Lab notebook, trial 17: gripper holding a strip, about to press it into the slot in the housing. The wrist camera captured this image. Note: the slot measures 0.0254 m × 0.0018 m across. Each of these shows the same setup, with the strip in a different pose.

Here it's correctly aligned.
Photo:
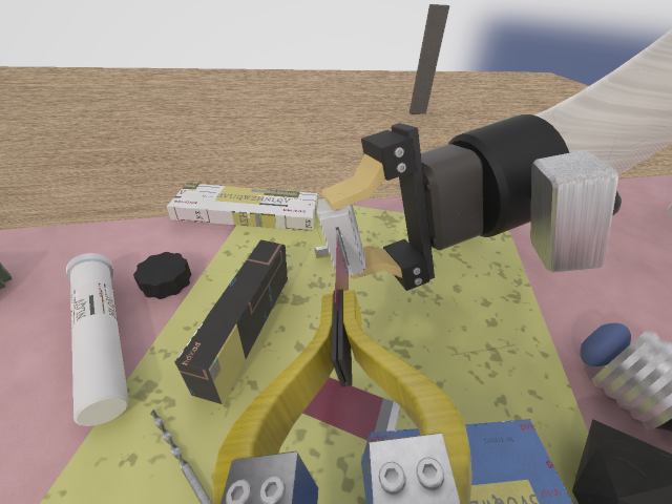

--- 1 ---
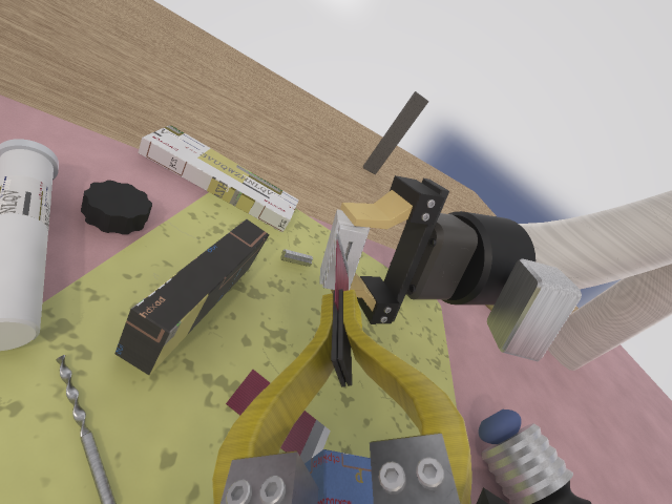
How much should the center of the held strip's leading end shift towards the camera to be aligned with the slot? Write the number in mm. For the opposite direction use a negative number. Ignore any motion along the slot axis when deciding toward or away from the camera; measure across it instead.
-8.6

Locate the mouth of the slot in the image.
[344, 262]

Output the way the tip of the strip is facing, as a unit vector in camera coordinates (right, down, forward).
[0.00, -0.51, 0.86]

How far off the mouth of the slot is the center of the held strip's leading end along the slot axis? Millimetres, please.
1.0 mm

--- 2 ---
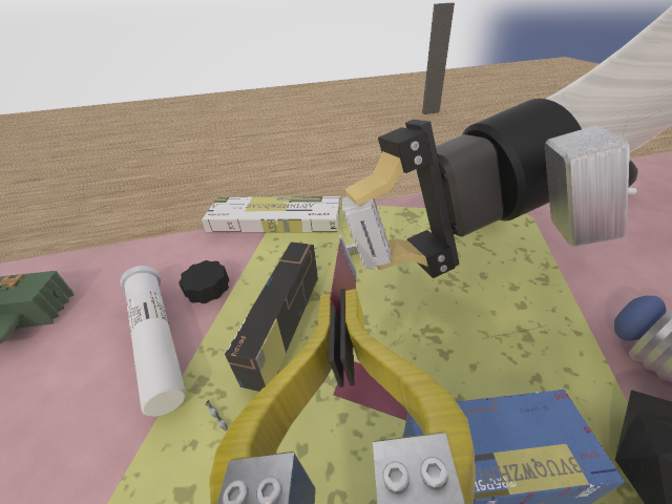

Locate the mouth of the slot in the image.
[368, 240]

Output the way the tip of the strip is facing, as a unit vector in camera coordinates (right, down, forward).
[0.07, -0.46, 0.89]

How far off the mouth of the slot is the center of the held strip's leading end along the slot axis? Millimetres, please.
14.7 mm

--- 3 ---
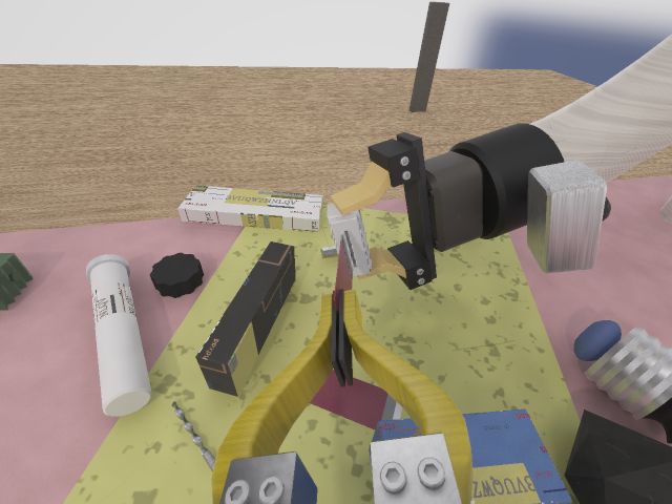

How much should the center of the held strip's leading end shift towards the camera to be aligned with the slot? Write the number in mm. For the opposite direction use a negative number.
-6.7

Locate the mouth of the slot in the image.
[350, 249]

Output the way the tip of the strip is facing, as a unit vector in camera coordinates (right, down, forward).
[0.05, -0.50, 0.87]

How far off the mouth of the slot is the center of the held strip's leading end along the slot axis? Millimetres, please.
11.0 mm

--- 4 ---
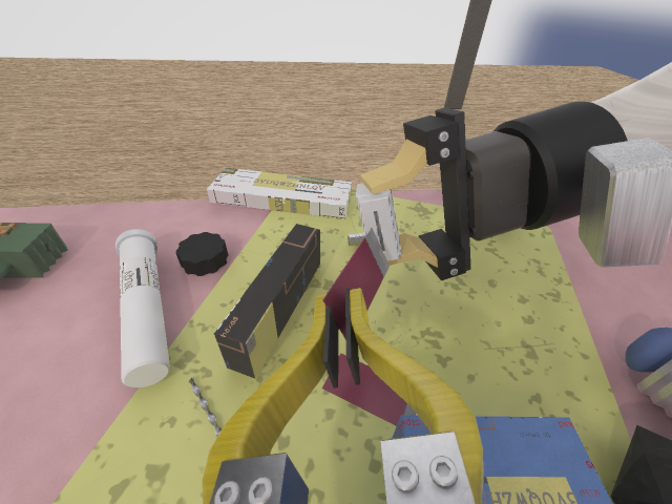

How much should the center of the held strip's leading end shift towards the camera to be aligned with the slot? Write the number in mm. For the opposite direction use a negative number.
3.6

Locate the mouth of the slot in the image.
[379, 232]

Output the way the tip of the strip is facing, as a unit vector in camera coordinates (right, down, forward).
[0.40, -0.53, 0.75]

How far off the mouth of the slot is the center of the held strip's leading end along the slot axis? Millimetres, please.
9.4 mm

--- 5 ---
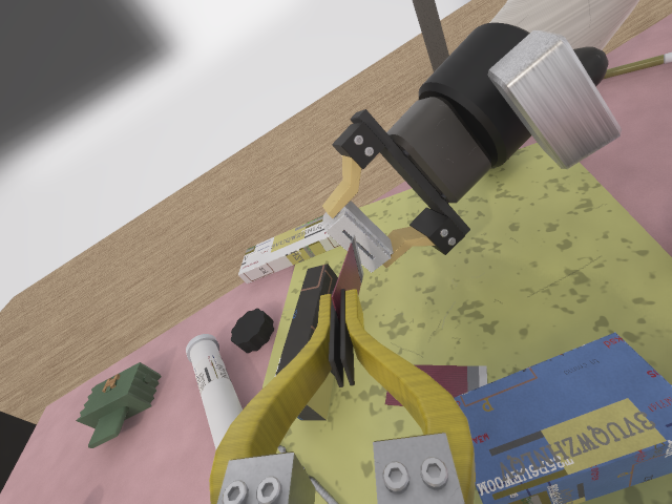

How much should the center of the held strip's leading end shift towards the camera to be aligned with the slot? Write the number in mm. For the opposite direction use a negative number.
-0.3

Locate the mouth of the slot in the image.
[358, 245]

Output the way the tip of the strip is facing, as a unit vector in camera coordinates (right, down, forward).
[0.18, -0.44, 0.88]

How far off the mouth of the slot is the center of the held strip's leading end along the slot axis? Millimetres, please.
10.7 mm
